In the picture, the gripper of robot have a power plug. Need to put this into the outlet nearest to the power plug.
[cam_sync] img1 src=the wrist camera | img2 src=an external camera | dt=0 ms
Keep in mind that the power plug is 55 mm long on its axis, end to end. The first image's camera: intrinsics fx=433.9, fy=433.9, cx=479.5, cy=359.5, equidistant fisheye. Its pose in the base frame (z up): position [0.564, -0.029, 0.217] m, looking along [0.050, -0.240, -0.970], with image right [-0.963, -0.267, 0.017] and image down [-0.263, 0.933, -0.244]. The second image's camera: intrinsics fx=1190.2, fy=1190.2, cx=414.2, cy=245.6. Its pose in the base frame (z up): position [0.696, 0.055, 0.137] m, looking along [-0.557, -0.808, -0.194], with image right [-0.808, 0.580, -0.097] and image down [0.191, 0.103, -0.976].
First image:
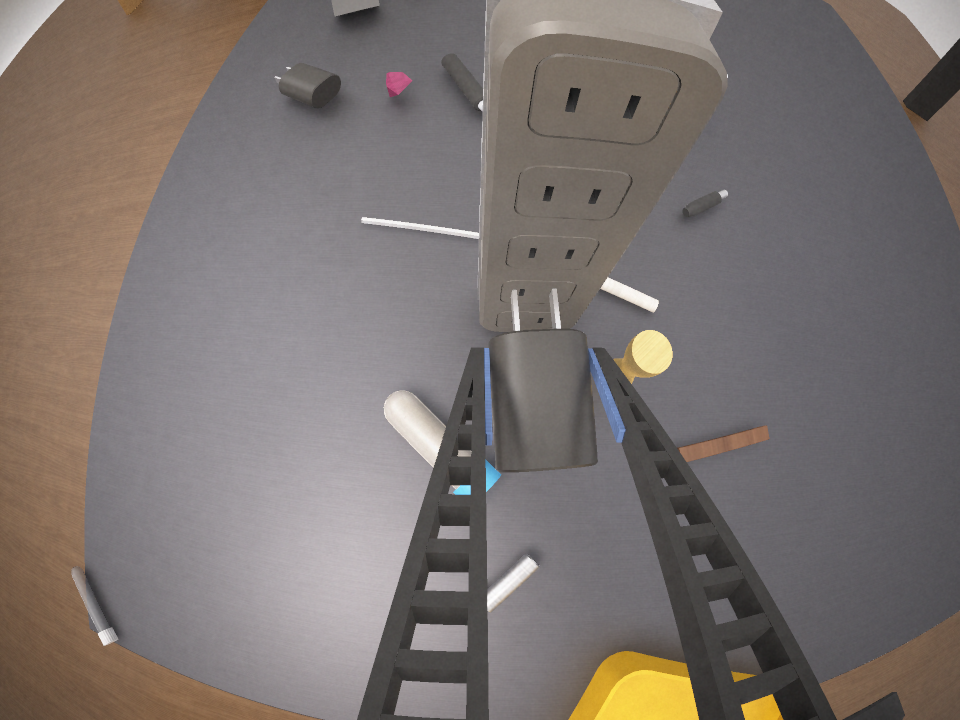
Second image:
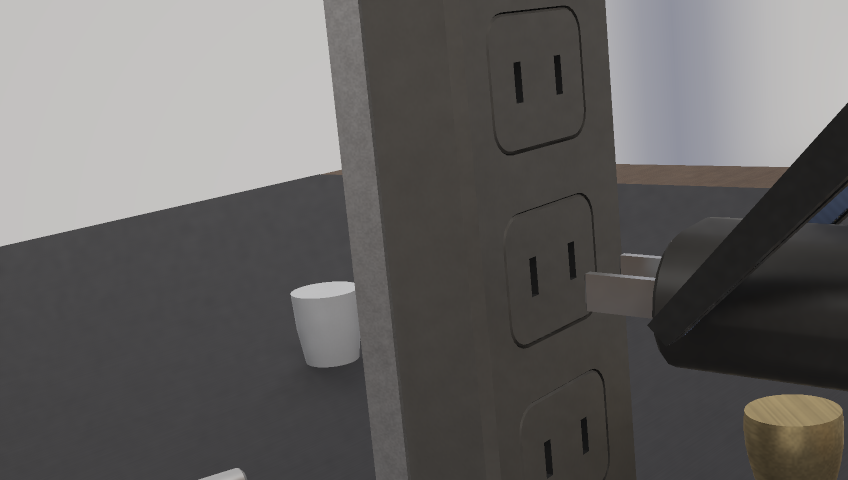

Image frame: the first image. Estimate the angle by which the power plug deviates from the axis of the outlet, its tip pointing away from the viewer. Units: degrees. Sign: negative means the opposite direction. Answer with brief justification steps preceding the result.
If it were straight, the power plug would be seen about 67° from end-on
It's seen about 70° from end-on
Its tail end leans 70 - 67 = 3° away from the viewer, so its tip points toward the viewer
So: -3
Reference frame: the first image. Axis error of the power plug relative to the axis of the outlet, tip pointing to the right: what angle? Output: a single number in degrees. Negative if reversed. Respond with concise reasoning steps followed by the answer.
Tip at (533,291)
50 mm back along its center line: (546,450)
If it were straight, that would be at (538,450)
The difference has a component of 7.9 px to the right
At about 3.36 px/mm, that's 7.9 / 3.36 = 2.4 mm
Its tail end leans asin(2.4 / 50) = 3° that way, so its tip points to the left
So: -3
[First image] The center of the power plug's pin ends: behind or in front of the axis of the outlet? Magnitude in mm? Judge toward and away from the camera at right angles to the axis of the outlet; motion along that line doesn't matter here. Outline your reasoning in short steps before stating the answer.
The first image: tip at (533,291), outlet at (551,253)
The second image: tip at (604,281), outlet at (553,268)
Let g be the gap along the axis, d the offset away from the first image's camera, and s the offset to the right in the first image
s ≈ -6.6 mm
In the first image it looks 11.9 mm out along the axis: 0.88 g + 0.47 d + 0.01 s = 11.9
In the second image it looks 1.5 mm across the axis (down is positive): 0.9 d - 0.43 s = 1.5
Solving: g = 14.4 mm, d = -1.5 mm
So: In front, 1.5 mm
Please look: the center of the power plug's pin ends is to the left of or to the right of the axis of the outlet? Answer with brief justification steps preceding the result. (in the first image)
Tip at (533,291), outlet at (551,253)
Gap along the axis ≈ 14.3 mm
Pushed straight in, it lands at (531,252)
Its miss has a component of 19.8 px to the left
Scale that way ≈ 2.98 px/mm
Offset = 19.8 / 2.98 = 6.6 mm
So: Left
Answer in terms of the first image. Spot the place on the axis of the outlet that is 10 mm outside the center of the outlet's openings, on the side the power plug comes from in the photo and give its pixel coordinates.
(553,280)
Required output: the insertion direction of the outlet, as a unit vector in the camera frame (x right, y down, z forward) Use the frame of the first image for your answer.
[0.00, -0.97, 0.24]
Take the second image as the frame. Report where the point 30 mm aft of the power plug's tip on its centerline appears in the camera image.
(781,299)
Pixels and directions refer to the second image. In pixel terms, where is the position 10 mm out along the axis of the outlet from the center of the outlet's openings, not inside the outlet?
(602,271)
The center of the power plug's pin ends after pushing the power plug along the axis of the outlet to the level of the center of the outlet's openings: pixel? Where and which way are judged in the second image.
(532,275)
